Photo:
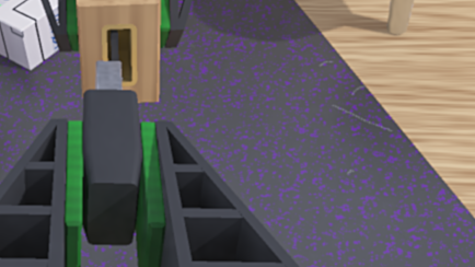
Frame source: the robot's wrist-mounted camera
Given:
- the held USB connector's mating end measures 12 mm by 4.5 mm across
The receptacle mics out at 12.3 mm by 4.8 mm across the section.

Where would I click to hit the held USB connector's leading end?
[107, 87]
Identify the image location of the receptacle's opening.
[119, 56]
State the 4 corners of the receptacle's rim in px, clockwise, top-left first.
[106, 29], [131, 28], [132, 81], [108, 82]
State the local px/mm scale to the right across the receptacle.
5.1
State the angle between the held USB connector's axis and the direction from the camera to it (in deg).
34.3
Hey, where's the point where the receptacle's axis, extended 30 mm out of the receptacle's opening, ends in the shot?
[125, 152]
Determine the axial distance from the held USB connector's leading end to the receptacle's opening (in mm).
11.0
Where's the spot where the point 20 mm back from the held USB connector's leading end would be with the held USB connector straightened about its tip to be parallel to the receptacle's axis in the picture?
[109, 156]
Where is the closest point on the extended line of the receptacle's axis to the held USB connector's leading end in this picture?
[121, 88]
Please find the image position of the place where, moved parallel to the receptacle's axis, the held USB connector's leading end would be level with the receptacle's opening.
[106, 56]
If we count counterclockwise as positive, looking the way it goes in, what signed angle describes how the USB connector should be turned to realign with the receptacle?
4.0°
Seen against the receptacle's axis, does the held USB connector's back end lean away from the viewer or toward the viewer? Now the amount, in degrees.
0.0°
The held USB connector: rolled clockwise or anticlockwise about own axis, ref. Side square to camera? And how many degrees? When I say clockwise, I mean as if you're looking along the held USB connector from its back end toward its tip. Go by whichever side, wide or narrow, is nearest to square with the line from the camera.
3.9° clockwise
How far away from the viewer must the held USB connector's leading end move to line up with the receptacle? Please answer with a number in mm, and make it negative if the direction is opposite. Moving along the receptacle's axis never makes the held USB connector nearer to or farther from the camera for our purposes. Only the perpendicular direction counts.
0.2
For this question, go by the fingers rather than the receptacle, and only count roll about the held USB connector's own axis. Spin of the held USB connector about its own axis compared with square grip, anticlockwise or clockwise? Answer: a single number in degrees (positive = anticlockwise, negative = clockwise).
0.0
